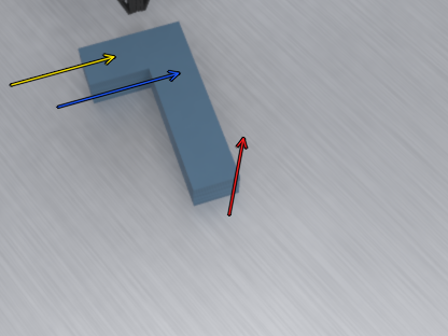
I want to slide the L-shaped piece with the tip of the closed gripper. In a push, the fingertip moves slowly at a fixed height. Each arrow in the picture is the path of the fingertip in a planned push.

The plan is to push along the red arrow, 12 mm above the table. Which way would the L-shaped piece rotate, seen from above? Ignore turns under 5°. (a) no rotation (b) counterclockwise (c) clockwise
b
